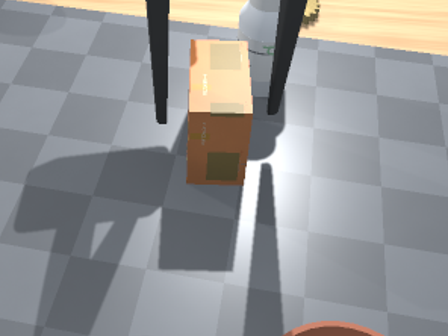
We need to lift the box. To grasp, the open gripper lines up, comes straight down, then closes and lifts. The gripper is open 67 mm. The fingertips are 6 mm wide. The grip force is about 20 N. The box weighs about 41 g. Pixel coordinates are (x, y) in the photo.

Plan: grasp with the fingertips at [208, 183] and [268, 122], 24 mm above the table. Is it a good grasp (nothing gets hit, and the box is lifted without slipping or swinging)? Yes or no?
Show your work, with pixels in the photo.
Way in: clear.
The fingers overlap it by 41 mm from their tips.
They meet a corner or a slope.
That's too steep for friction to hold.
Answer: No
